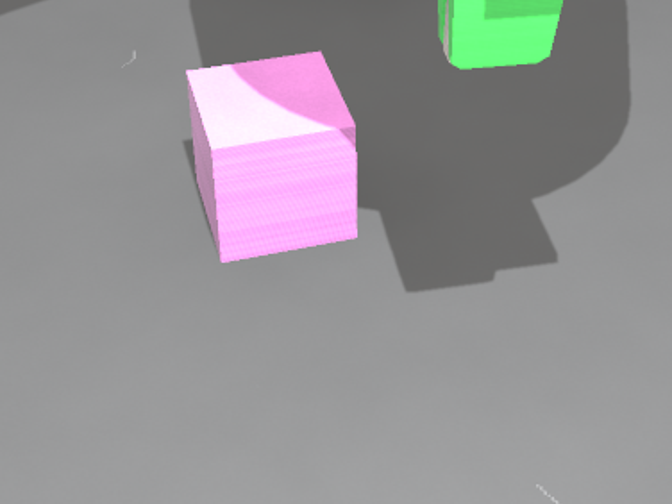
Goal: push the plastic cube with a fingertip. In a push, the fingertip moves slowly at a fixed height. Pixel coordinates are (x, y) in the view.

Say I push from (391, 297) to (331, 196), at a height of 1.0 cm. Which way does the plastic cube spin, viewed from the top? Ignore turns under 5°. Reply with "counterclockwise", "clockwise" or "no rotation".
counterclockwise

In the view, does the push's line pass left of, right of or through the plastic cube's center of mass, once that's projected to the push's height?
Right of it

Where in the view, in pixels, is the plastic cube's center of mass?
(271, 154)

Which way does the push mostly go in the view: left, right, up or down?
up
